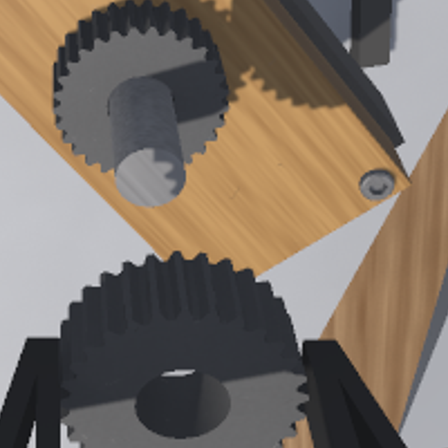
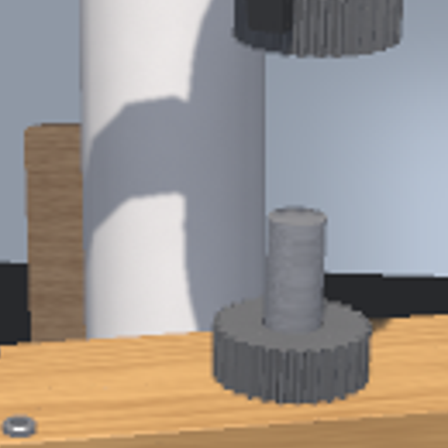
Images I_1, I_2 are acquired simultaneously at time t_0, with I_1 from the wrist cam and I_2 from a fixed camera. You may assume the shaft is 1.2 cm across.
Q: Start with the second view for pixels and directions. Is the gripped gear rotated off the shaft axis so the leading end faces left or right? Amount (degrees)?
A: right, 0.2°
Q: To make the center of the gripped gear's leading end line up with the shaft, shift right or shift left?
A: left
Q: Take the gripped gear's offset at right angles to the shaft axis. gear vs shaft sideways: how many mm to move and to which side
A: 2.0 mm, left
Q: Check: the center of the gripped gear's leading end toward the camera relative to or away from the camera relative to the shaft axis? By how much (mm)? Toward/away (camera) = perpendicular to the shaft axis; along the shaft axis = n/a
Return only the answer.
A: toward, 0.1 mm
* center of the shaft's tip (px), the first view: (150, 178)
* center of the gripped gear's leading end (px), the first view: (174, 343)
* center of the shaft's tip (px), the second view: (297, 216)
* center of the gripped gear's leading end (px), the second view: (316, 36)
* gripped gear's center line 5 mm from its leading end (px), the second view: (317, 12)
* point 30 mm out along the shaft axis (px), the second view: (304, 76)
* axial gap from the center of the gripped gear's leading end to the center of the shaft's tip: 38.3 mm
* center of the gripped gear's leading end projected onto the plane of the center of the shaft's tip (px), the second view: (307, 216)
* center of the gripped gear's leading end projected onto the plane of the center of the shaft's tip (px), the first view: (153, 187)
